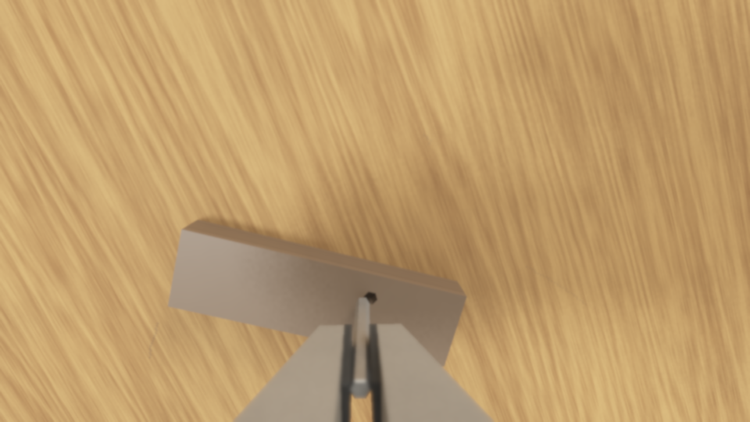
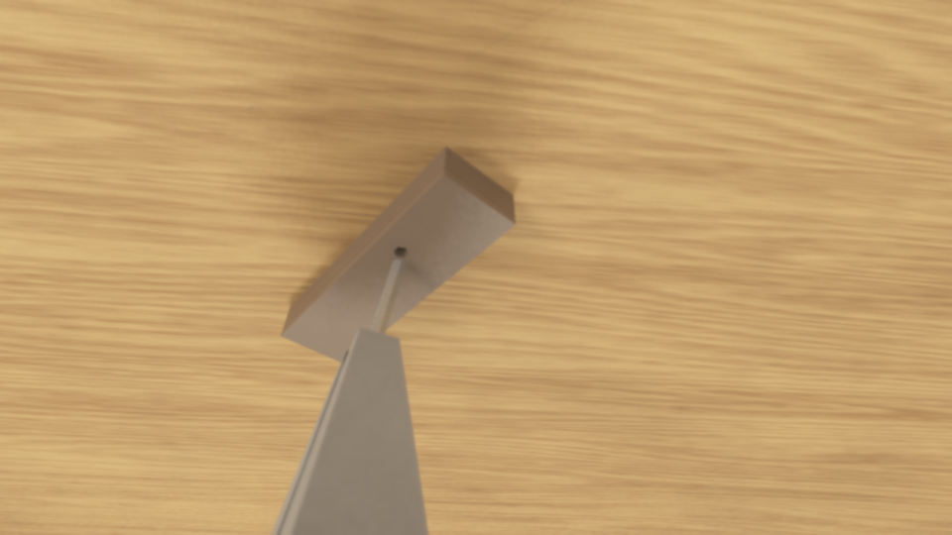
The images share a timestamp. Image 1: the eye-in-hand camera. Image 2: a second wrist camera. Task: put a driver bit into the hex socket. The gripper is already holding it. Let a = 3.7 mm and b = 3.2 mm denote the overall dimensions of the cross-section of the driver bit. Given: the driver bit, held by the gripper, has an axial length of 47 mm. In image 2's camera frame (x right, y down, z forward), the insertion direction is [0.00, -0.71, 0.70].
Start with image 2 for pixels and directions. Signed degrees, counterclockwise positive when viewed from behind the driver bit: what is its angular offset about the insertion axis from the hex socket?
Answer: +15

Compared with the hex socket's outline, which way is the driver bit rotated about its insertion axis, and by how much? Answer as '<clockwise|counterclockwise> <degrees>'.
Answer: counterclockwise 15

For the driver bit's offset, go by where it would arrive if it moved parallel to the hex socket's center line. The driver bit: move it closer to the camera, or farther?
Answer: Closer

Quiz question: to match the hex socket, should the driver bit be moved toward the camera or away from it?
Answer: Toward it

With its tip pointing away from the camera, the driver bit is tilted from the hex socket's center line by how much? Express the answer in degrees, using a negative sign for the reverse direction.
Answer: 1

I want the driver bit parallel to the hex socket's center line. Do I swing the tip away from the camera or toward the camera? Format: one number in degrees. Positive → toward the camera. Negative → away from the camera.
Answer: 1

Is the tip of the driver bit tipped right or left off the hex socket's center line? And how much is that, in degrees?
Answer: right, 7°

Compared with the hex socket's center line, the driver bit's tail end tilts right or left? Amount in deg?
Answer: left, 7°

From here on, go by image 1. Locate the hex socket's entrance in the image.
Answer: (370, 298)

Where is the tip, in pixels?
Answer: (362, 303)

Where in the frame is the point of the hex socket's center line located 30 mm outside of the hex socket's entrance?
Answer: (374, 356)

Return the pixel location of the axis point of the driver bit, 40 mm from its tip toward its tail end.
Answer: (360, 371)

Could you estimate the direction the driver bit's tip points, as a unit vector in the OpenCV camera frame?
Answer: [-0.02, -0.09, 1.00]

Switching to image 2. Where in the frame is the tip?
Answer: (399, 263)

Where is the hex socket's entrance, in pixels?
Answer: (401, 252)

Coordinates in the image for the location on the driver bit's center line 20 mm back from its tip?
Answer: (380, 322)

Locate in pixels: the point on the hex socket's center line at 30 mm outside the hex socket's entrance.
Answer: (387, 347)

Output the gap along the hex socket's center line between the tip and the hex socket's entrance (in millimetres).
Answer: 1.9 mm

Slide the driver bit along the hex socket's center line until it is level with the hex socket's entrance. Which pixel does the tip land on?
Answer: (400, 258)

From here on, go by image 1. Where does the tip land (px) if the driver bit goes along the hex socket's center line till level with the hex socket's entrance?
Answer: (362, 300)
